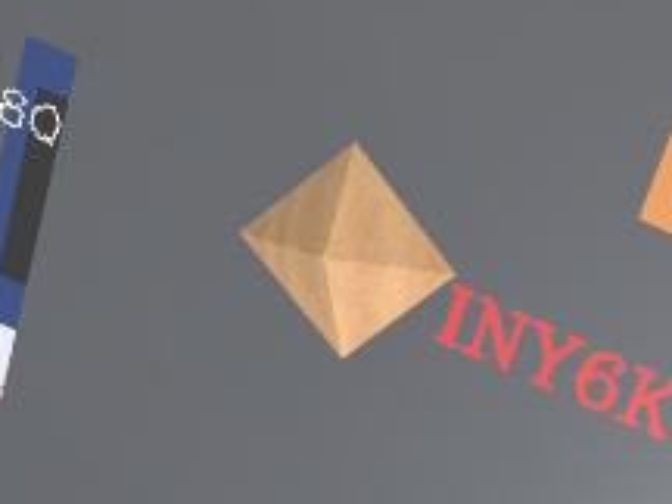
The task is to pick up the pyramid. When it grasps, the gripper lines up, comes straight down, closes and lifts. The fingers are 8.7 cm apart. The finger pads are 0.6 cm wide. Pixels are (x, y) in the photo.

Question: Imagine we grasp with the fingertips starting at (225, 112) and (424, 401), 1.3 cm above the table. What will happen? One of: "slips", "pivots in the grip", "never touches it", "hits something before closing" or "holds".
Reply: slips
